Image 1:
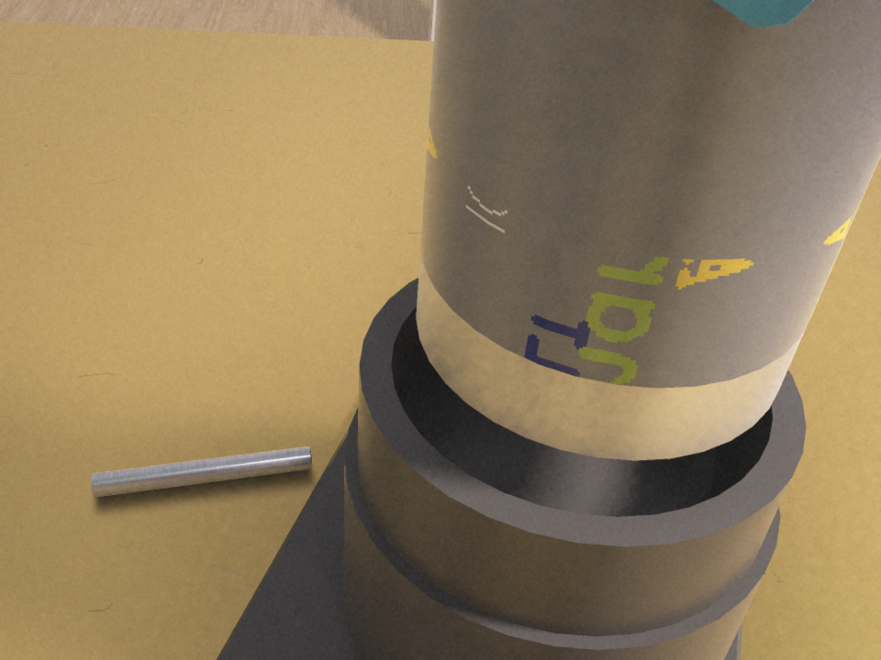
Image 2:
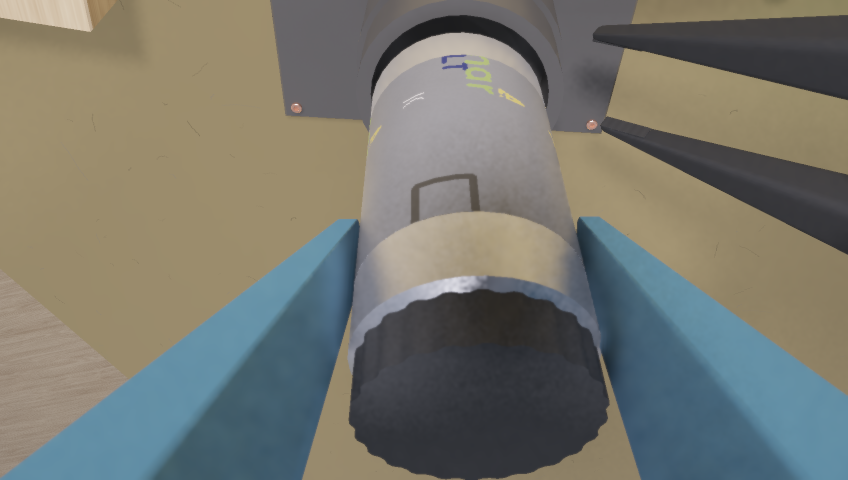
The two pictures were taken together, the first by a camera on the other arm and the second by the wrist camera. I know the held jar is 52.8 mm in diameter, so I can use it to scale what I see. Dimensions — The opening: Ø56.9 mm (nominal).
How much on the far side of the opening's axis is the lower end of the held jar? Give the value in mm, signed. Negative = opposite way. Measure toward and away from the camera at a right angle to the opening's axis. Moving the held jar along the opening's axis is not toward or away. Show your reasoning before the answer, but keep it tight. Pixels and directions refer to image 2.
Image 2: leading end at (456, 108), opening at (459, 99)
Image 1: leading end at (595, 332), opening at (580, 369)
Let g be the gap along the axis, d the offset away from image 2's camera, and s the offset to the right in image 2
s ≈ -0.8 mm
In image 2 it looks 2.8 mm out along the axis: 0.54 g + 0.84 d = 2.8
In image 1 it looks 5.8 mm out along the axis: 0.78 g - 0.01 d - 0.63 s = 5.8
Solving: g = 6.8 mm, d = -1.0 mm
Answer: -1.0
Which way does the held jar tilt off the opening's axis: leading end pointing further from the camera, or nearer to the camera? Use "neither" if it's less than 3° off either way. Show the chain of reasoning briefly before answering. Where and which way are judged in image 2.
If it were straight, the held jar would be seen about 33° from end-on
It's seen about 33° from end-on
Its rear end leans 33 - 33 = 0°
Answer: neither
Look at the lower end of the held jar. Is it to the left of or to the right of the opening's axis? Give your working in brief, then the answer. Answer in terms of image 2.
Leading end at (456, 108), opening at (459, 99)
Gap along the axis ≈ 6.8 mm
Pushed straight in, it lands at (456, 96)
Its miss has a component of 2.5 px to the left
Scale that way ≈ 3.12 px/mm
Offset = 2.5 / 3.12 = 0.8 mm
Answer: left
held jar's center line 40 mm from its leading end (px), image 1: (655, 77)
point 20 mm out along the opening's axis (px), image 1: (604, 259)
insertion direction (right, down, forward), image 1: [-0.07, 0.79, 0.61]
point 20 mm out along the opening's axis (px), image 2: (459, 136)
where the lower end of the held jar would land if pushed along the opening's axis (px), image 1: (587, 367)
